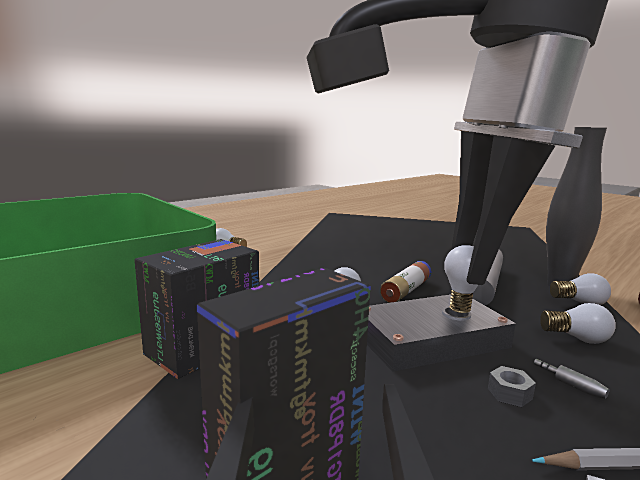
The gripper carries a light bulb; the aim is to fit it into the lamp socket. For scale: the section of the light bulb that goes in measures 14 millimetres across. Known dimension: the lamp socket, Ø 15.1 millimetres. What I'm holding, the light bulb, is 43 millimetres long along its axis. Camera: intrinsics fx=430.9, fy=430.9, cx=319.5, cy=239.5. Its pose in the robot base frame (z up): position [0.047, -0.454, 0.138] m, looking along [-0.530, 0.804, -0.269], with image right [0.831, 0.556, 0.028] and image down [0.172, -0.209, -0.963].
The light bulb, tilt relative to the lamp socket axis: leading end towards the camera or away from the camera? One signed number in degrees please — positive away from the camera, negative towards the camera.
2
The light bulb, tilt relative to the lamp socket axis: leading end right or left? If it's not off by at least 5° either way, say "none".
none
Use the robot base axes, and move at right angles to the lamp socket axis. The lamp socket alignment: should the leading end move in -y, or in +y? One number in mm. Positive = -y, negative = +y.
3
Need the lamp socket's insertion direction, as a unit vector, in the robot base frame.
[0.00, 0.00, -1.00]
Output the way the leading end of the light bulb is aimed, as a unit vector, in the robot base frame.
[-0.01, 0.03, -1.00]
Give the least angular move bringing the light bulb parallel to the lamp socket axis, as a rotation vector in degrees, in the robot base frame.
[-2, -1, 0]
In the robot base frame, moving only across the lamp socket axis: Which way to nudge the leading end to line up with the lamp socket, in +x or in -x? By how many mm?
-x, 1 mm
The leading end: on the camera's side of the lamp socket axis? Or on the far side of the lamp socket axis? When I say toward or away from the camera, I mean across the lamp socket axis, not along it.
Far side
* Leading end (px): (460, 308)
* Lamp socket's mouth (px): (456, 311)
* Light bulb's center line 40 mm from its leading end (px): (467, 251)
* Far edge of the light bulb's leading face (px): (460, 304)
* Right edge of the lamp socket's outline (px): (468, 313)
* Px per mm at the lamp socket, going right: 1.6
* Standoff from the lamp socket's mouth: 1 mm
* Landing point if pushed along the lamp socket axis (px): (459, 310)
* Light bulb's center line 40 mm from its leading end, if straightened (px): (467, 250)
